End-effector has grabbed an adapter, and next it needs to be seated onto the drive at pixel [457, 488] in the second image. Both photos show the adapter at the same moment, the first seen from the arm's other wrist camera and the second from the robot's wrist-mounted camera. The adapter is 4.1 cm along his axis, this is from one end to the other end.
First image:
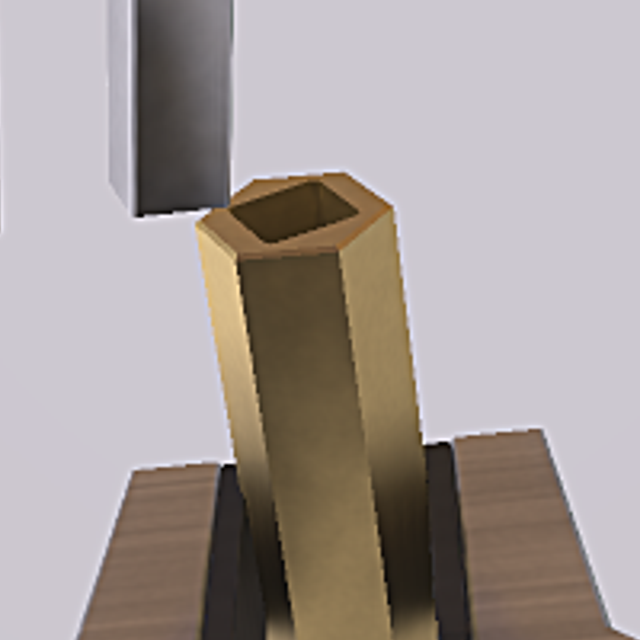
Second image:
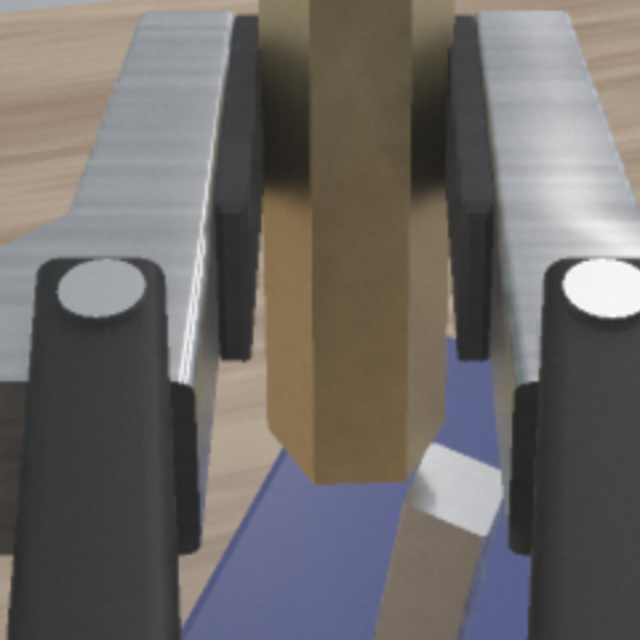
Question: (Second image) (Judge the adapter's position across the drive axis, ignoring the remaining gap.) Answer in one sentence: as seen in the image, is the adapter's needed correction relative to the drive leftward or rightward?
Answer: Its needed correction is rightward.
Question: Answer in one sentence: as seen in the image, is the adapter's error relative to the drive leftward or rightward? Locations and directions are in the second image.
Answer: Its error is leftward.
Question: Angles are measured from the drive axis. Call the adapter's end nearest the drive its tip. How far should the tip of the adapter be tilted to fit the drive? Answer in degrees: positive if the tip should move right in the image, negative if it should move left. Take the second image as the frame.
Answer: -9°
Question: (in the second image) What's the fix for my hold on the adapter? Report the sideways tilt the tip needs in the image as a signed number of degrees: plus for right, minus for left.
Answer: -9°
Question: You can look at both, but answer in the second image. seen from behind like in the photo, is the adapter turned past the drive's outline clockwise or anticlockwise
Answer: clockwise
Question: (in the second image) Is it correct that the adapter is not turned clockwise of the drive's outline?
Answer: No
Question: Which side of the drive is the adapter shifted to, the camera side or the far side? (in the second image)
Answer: The far side, 0.9 mm.
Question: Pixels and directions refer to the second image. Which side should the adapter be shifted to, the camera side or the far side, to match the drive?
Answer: The camera side, 0.9 mm.
